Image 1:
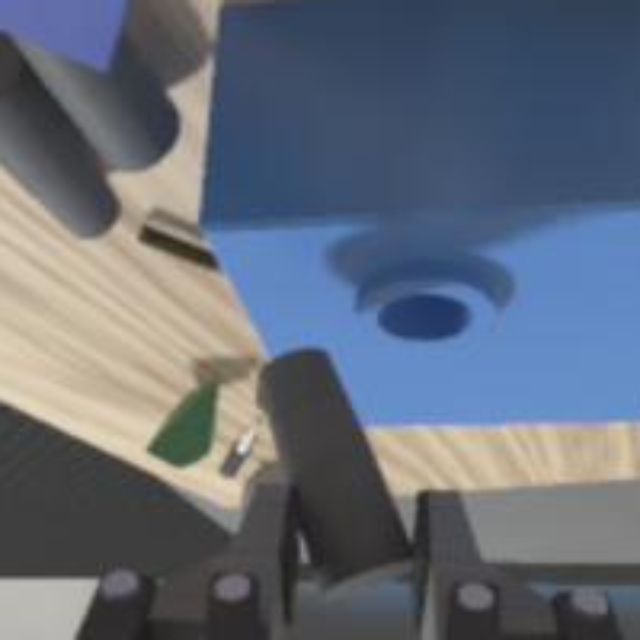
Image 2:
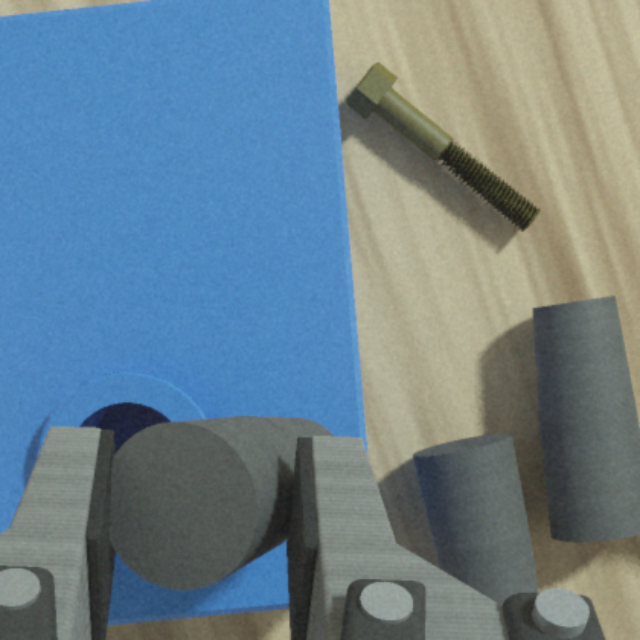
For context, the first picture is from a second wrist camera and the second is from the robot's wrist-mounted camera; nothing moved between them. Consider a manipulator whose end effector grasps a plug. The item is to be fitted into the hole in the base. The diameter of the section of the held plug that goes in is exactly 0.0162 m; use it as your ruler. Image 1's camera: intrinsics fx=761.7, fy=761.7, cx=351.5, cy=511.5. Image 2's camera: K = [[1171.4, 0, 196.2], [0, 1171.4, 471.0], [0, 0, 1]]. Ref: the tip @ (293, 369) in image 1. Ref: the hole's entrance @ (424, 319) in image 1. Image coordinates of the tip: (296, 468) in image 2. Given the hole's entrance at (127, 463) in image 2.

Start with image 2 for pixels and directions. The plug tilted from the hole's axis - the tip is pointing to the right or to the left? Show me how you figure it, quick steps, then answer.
Tip at (296, 468)
30 mm back along its center line: (214, 494)
If it were straight, that would be at (316, 495)
The difference has a component of 101.3 px to the left
At about 9.25 px/mm, that's 101.3 / 9.25 = 11.0 mm
Its tail end leans asin(11.0 / 30) = 22° that way, so its tip points to the right
Answer: right
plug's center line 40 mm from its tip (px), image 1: (370, 579)
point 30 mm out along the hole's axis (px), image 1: (423, 479)
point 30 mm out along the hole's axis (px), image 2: (109, 486)
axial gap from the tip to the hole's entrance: 10.0 mm
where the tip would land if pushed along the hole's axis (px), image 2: (291, 462)
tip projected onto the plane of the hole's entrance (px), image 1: (296, 317)

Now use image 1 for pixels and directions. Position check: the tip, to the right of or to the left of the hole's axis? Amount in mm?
left, 23.1 mm

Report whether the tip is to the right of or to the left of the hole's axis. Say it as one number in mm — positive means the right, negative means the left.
-23.1
